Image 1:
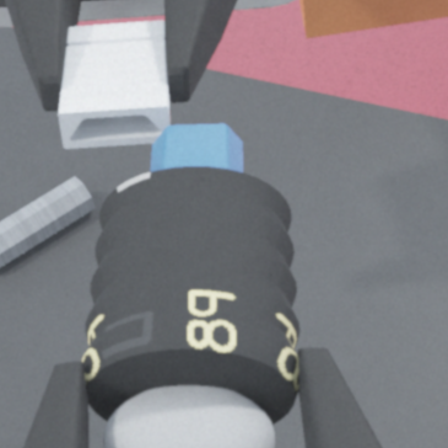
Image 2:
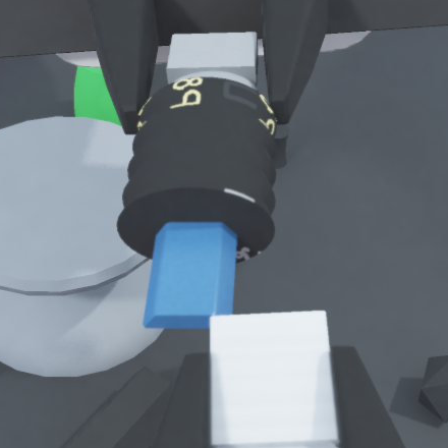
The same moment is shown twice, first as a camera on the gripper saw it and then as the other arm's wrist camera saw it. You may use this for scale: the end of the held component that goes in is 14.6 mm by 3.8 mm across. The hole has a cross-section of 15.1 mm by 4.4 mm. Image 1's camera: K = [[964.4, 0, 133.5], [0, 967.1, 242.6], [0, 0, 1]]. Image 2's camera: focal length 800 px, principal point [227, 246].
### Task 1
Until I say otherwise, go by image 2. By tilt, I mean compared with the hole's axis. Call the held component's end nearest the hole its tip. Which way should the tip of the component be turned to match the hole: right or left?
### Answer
Right
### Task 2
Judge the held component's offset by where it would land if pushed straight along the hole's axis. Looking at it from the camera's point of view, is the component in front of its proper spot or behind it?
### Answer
behind
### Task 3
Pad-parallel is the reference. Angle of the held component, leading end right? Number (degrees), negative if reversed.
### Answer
-4
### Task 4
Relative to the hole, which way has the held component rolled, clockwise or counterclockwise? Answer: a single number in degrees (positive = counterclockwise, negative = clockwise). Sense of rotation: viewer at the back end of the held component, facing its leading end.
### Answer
0
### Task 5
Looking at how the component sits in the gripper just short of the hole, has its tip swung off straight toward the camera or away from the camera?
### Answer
Its tip has swung 3° toward the camera.
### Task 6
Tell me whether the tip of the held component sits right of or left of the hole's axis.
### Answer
Left
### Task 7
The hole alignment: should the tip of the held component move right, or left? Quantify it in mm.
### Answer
13.1 mm right
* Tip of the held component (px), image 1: [196, 133]
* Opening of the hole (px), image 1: [115, 127]
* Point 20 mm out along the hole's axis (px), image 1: [112, 205]
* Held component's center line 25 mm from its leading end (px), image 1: [193, 244]
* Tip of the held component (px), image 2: [185, 321]
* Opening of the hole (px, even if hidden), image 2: [268, 325]
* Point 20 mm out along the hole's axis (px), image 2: [262, 227]
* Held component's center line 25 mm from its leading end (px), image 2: [197, 209]
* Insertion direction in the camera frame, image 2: [0.01, 0.79, -0.62]
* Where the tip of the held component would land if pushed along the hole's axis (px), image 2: [185, 332]
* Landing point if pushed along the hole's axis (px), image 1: [196, 126]
